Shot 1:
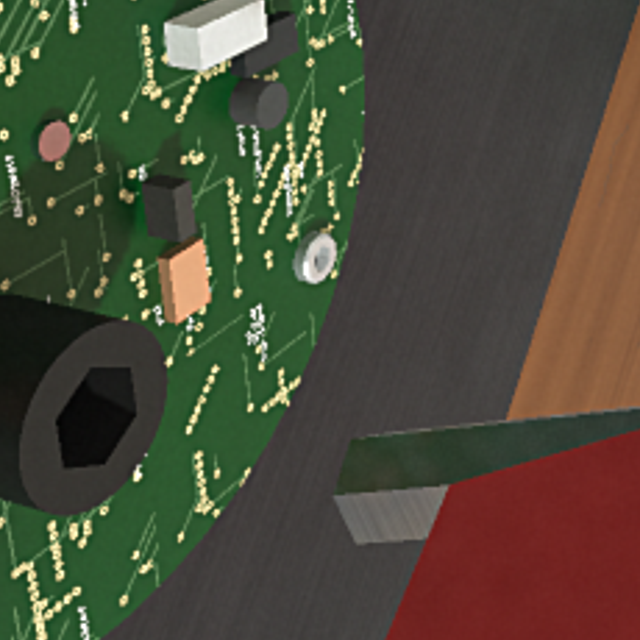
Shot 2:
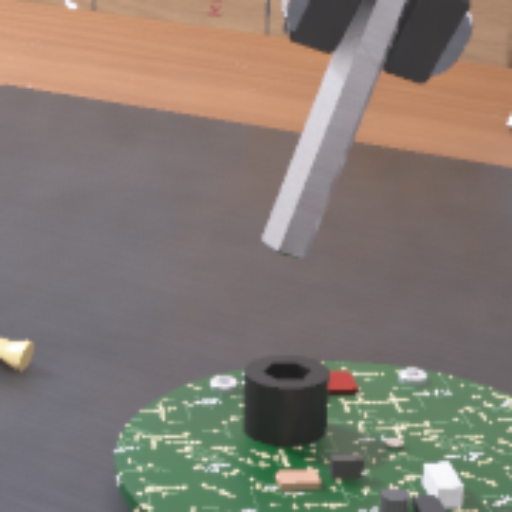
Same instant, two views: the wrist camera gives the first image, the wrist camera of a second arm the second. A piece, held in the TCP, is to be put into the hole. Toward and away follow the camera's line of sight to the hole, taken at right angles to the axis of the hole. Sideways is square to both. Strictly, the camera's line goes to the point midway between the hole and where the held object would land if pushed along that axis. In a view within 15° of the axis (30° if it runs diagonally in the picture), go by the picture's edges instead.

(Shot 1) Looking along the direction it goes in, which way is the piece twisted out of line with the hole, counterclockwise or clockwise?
It's twisted 4° counterclockwise out of line.
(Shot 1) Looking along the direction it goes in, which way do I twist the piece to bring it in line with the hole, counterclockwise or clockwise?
Twist it 4° clockwise.
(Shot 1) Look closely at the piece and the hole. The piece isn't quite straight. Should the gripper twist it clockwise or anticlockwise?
clockwise
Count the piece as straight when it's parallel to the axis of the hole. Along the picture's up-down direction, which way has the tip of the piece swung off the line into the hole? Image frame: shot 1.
Downward
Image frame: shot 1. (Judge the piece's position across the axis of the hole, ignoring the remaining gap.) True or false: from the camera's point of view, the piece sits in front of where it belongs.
False
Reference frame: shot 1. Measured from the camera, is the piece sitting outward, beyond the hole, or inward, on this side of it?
Outward
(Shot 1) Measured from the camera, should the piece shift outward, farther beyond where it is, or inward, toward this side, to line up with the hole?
Inward
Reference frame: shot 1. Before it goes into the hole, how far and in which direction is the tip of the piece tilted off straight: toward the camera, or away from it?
13° away from the camera
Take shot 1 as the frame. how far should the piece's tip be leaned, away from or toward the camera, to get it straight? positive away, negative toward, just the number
-13°
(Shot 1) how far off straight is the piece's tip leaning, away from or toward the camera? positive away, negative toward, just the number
+13°
